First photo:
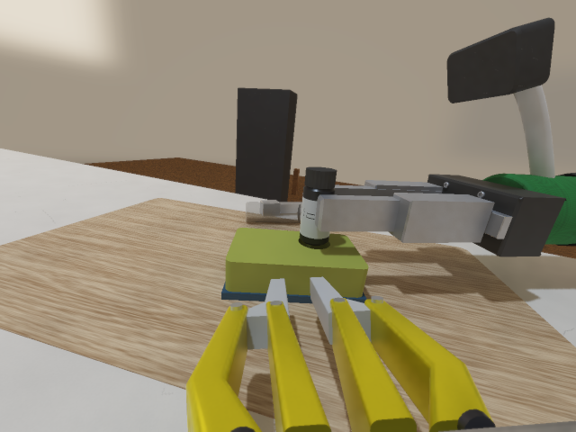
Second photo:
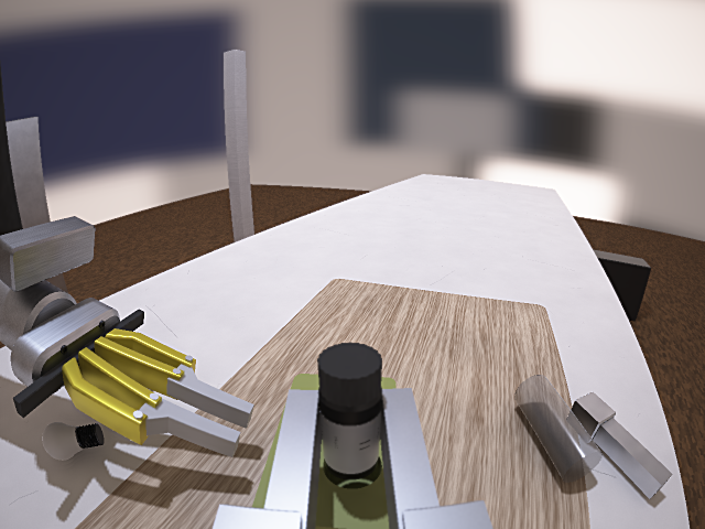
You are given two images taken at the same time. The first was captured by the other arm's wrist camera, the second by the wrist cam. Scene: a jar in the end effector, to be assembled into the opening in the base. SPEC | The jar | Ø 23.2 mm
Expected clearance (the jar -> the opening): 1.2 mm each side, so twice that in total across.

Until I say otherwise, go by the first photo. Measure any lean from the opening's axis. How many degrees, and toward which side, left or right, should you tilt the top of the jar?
1.8 degrees, right

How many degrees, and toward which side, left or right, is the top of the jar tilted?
1.8 degrees, left

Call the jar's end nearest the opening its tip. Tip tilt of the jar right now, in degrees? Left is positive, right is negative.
-1.8°
